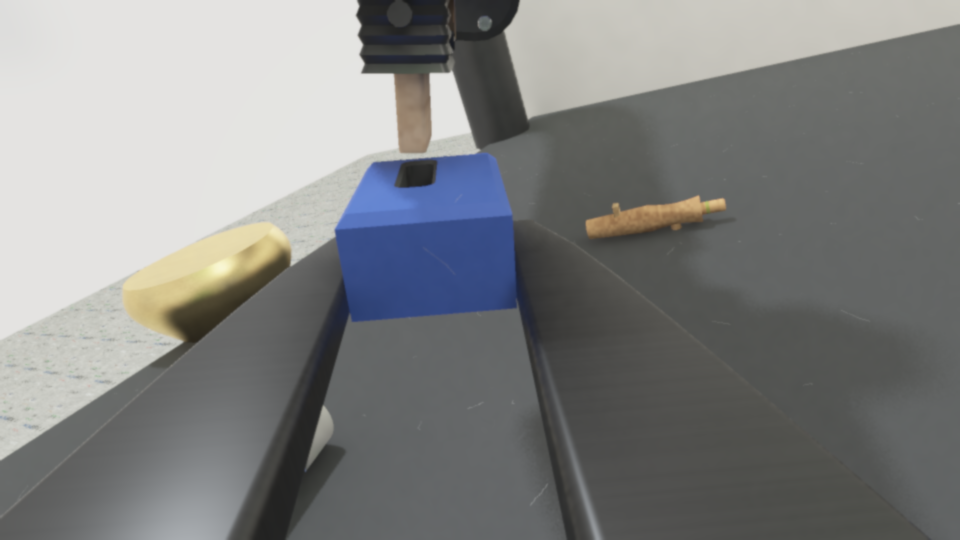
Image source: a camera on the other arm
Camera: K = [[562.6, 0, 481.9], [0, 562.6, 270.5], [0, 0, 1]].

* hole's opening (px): (417, 172)
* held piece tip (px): (416, 144)
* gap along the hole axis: 3.8 mm
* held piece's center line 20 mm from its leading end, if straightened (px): (404, 40)

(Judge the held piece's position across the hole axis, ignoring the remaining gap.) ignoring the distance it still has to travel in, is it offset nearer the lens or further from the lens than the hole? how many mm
further from the lens, 8.3 mm

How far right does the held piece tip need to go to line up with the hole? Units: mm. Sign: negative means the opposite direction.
-0.6
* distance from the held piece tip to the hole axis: 8.3 mm
